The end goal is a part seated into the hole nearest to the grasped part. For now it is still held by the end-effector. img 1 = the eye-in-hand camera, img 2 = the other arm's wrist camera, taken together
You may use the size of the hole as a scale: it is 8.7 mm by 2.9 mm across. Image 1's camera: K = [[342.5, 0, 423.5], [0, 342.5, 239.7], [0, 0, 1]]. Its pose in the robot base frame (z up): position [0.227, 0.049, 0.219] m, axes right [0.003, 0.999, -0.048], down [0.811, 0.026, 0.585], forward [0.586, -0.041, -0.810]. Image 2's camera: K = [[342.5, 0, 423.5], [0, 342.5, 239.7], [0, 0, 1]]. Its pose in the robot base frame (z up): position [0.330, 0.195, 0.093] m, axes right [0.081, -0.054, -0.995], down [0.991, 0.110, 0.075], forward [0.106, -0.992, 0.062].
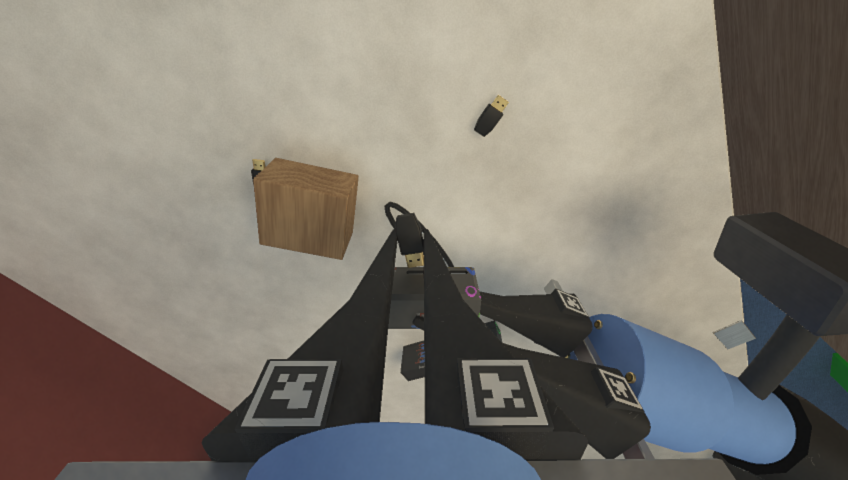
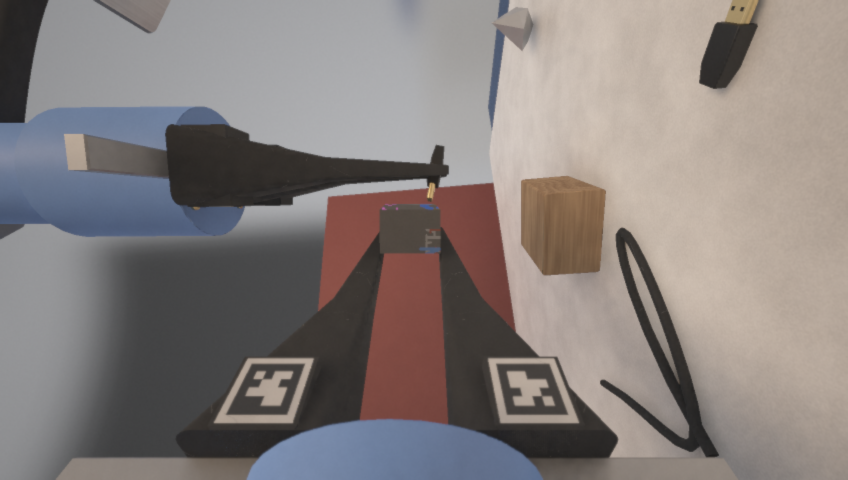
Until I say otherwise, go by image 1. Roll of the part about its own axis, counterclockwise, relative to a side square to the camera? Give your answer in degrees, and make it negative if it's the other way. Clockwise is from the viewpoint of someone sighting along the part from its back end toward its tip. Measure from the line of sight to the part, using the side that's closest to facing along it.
-10

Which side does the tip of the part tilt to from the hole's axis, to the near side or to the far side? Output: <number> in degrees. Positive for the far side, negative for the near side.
-12

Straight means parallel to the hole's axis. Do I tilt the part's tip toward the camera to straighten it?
No.

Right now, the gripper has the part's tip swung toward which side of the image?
Right

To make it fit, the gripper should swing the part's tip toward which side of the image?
Left

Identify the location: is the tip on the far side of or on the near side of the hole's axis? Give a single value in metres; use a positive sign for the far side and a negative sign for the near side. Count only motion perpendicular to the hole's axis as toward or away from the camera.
+0.002

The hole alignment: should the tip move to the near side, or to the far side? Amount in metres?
0.002 m to the near side

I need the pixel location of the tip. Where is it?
(416, 265)

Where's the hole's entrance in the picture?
(415, 272)

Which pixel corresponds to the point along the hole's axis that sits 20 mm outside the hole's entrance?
(415, 234)

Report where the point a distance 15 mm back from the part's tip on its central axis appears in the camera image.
(409, 235)

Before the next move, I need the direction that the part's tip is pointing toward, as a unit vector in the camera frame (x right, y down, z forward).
[0.19, 0.93, 0.33]

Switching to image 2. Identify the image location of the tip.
(429, 199)

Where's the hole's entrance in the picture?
(424, 204)

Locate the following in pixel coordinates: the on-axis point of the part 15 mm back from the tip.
(436, 168)

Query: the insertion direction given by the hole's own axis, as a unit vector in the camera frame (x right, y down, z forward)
[0.00, 0.99, 0.11]

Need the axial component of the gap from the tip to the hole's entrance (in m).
0.002

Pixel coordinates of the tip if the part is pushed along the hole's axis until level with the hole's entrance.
(429, 204)

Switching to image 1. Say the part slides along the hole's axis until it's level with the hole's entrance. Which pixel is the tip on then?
(416, 269)
